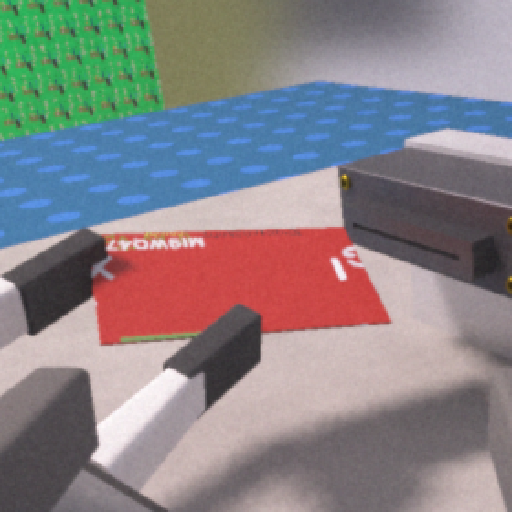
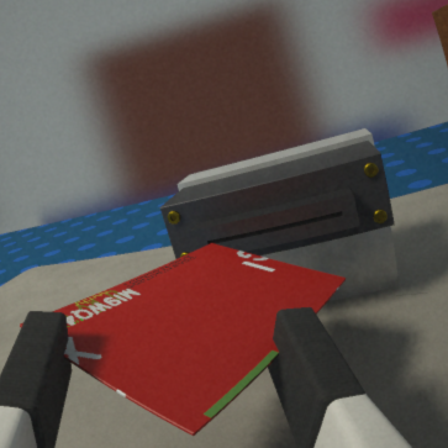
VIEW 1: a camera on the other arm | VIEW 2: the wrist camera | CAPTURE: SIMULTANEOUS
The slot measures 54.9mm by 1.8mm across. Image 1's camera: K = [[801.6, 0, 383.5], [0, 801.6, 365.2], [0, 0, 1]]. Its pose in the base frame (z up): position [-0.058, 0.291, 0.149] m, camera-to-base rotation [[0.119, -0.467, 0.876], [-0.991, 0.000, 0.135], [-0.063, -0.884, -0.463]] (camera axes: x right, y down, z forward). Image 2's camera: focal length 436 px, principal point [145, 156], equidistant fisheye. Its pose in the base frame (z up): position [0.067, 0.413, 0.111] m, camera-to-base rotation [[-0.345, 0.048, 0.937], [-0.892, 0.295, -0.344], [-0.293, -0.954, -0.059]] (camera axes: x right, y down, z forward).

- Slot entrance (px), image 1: [402, 240]
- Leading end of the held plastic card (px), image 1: [366, 272]
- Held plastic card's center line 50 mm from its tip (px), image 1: [215, 279]
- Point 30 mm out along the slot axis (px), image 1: [332, 264]
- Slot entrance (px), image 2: [273, 229]
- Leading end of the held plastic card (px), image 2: [274, 260]
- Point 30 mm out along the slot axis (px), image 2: [265, 259]
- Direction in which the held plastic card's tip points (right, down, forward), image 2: [0.67, -0.10, 0.74]
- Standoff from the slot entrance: 16.7 mm
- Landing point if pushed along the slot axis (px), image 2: [278, 244]
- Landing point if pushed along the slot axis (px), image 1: [403, 258]

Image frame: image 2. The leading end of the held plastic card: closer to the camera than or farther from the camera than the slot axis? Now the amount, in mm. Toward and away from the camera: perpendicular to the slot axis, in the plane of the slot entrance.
Farther, 5.7 mm

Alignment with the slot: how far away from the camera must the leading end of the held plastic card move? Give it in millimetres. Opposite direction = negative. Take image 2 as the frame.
-5.7

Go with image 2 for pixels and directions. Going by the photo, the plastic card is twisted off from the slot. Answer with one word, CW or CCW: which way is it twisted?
CW

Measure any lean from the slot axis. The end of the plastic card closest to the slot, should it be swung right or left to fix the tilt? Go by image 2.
It should be swung left.

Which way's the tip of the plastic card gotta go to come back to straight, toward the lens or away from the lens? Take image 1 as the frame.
Away

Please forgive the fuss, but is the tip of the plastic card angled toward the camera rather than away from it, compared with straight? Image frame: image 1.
Yes
